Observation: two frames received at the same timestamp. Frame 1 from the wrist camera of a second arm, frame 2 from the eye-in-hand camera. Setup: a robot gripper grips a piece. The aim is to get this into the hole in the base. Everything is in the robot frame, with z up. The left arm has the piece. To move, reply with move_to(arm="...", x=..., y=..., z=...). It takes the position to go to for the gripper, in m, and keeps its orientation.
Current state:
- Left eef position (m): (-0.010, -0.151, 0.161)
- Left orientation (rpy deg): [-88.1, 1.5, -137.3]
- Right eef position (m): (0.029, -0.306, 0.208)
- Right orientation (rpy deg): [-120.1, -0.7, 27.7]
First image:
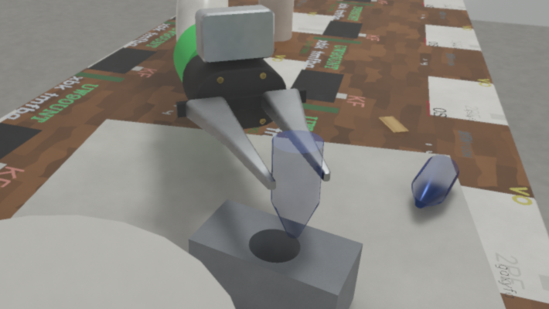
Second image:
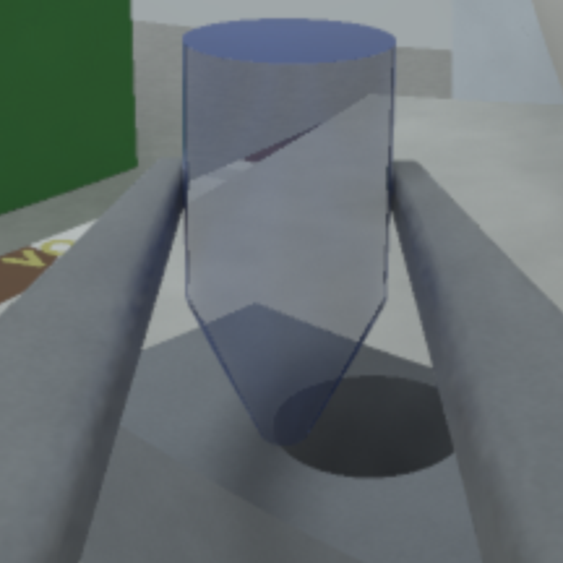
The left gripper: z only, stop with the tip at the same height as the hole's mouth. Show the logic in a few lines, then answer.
Now at (-0.010, -0.151, 0.161)
Move by (0.000, 0.000, -0.002)
x: -0.010 + 0.000 = -0.010
y: -0.151 + 0.000 = -0.151
z: 0.161 - 0.002 = 0.159
Answer: move_to(arm="left", x=-0.010, y=-0.151, z=0.159)
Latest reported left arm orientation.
[-88.1, 1.5, -137.3]
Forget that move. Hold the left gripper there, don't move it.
move_to(arm="left", x=-0.010, y=-0.151, z=0.161)
